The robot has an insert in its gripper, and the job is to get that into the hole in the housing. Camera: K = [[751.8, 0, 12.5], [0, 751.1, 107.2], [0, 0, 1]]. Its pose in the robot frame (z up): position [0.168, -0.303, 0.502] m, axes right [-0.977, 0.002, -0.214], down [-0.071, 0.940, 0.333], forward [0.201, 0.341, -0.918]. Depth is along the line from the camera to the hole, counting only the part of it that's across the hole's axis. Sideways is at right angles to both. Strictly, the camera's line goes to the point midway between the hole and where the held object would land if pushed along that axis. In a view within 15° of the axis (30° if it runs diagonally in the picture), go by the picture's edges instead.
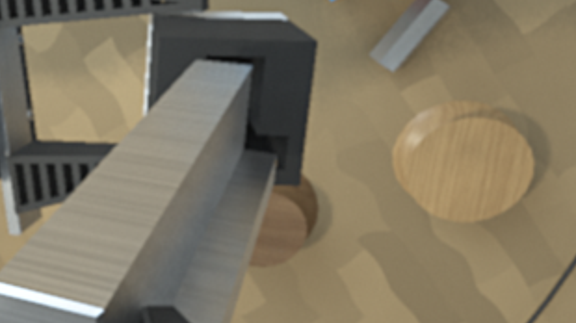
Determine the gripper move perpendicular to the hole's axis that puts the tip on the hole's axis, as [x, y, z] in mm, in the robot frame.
[-6.3, 2.7, -0.5]
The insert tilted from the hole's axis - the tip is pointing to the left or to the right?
right
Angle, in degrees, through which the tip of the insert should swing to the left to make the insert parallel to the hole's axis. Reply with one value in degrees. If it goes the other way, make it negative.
16
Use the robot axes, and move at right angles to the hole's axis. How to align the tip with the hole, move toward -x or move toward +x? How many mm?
-x, 6 mm
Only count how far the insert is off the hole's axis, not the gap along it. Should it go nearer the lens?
No
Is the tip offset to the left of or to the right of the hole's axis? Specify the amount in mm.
left, 4 mm
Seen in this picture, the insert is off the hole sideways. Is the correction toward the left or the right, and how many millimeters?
Toward the right, 4 mm
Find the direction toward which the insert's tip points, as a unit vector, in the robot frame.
[-0.21, 0.04, -0.98]
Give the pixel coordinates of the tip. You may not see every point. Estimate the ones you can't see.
(218, 119)
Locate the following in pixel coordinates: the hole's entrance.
(230, 113)
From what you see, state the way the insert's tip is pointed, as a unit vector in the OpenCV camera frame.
[0.41, -0.27, 0.87]
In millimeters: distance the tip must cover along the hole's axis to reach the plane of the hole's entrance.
16 mm
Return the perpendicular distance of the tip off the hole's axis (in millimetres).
7 mm
